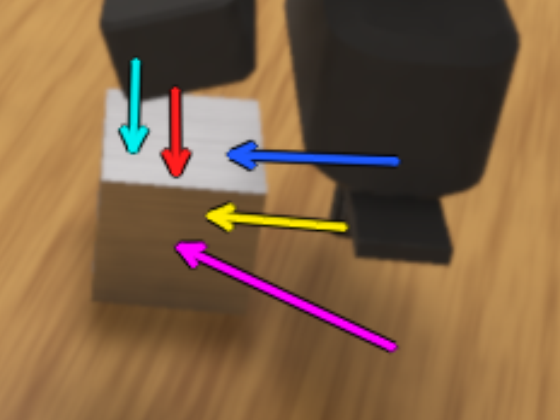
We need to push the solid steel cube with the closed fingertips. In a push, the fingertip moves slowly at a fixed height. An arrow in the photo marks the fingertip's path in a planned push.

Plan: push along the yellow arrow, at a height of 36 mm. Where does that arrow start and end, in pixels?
From (343, 227) to (211, 215)

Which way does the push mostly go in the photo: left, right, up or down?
left

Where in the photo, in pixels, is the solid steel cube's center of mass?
(175, 200)

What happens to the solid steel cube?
It slides, and turns clockwise by about 15° (seen from above).
